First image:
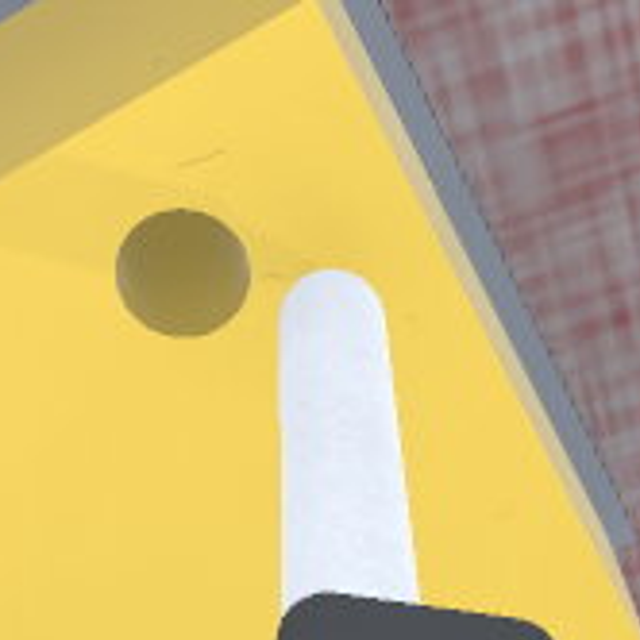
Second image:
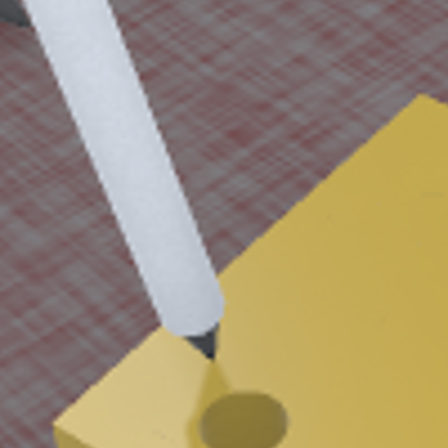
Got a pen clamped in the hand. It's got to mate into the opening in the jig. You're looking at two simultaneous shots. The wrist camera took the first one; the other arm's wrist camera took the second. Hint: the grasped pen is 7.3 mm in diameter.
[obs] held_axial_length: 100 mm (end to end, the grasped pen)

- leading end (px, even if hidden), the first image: (329, 278)
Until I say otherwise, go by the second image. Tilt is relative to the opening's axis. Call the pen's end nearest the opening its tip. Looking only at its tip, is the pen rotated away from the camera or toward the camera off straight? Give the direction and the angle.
Away from the camera, 9°
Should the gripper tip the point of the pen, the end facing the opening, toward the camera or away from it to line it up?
Toward the camera
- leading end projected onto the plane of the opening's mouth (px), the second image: (212, 359)
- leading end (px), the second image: (212, 357)
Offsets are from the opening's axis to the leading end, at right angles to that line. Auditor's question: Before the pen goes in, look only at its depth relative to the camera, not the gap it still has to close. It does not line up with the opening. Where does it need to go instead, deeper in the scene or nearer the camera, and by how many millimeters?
Nearer the camera, 10 mm
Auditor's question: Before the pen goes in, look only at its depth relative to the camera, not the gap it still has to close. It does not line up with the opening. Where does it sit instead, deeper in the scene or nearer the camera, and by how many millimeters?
Deeper in the scene, 10 mm
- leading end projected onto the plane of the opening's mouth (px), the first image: (329, 277)
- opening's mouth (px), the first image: (183, 275)
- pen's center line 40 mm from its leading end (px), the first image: (344, 505)
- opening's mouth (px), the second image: (243, 424)
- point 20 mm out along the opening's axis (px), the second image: (222, 289)
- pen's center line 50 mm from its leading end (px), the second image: (93, 66)
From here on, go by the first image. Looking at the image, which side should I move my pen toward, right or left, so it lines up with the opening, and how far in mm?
Left, 10 mm
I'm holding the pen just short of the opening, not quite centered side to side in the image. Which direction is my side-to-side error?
Rightward.
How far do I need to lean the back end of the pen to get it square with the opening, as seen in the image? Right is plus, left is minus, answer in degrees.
5°
